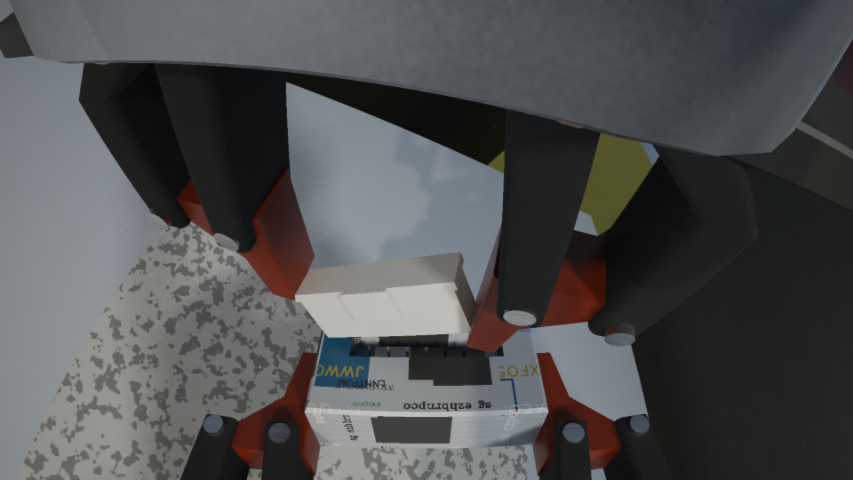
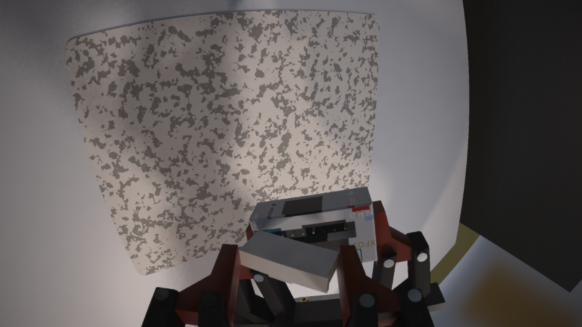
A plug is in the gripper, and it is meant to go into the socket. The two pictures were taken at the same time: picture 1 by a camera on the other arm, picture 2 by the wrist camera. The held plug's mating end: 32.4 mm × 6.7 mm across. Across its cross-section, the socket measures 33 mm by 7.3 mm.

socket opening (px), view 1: [426, 344]
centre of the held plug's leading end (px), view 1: [398, 323]
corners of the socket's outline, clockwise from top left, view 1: [352, 330], [499, 330], [504, 356], [348, 356]
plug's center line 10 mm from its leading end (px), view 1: [379, 291]
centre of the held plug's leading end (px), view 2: [297, 247]
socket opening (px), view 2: [313, 235]
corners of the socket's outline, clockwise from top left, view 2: [270, 232], [354, 221], [356, 237], [274, 247]
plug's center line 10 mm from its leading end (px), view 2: [285, 263]
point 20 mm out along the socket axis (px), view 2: [310, 267]
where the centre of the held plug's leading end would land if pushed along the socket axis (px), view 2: [299, 237]
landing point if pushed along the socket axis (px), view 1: [400, 344]
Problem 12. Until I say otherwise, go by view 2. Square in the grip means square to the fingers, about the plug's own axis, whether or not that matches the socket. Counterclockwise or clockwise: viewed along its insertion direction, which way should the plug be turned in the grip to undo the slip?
It should be turned clockwise in the grip.
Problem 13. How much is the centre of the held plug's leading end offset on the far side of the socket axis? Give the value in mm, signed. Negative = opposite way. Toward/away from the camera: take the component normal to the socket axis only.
1.9
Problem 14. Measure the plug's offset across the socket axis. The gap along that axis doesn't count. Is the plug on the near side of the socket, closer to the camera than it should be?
No
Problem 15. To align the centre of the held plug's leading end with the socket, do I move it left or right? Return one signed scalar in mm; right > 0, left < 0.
5.3
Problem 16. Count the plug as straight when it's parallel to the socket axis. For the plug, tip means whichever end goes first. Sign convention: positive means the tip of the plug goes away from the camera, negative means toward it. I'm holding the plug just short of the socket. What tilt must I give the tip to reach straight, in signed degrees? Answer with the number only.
6.3
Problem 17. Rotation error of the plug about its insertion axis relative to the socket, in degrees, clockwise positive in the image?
+12.5
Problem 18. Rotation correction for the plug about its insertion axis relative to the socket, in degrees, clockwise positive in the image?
-12.5
